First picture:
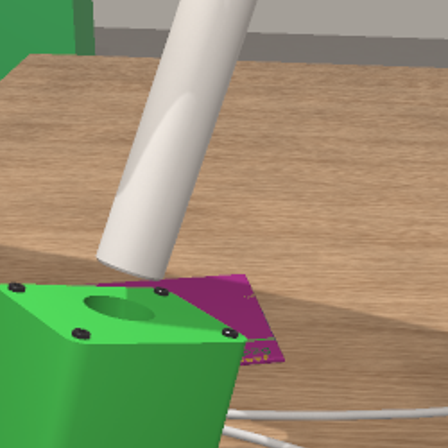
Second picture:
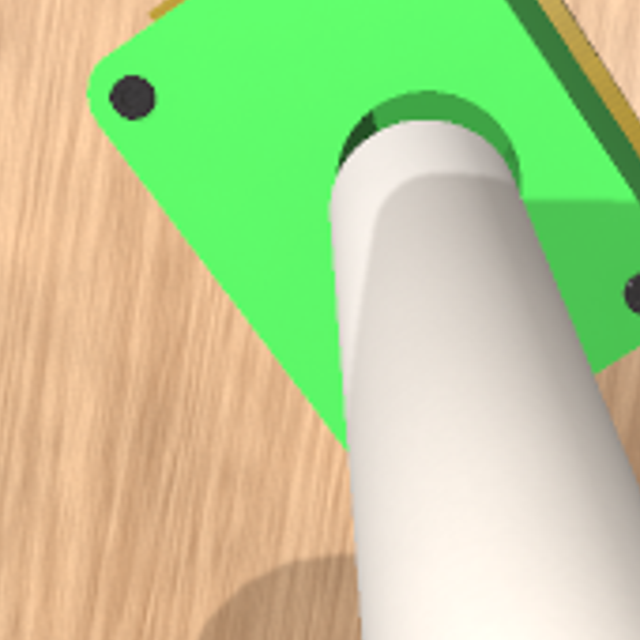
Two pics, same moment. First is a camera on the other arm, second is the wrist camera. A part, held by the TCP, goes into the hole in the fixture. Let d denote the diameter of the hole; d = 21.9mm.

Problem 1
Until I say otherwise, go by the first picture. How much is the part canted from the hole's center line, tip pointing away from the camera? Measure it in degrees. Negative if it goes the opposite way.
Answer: -8

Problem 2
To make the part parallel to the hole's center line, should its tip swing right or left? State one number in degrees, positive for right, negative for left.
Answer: +6

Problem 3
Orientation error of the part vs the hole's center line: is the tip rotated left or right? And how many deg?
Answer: left, 6°
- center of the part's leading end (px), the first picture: (128, 270)
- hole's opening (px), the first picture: (119, 307)
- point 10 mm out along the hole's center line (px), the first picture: (126, 276)
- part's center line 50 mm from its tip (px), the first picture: (182, 109)
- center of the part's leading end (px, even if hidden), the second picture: (424, 208)
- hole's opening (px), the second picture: (429, 182)
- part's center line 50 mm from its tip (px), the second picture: (471, 405)
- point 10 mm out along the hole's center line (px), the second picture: (424, 202)
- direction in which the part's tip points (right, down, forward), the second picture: [-0.16, -0.40, 0.90]
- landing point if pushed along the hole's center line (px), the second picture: (429, 184)
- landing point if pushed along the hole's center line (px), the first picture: (120, 308)
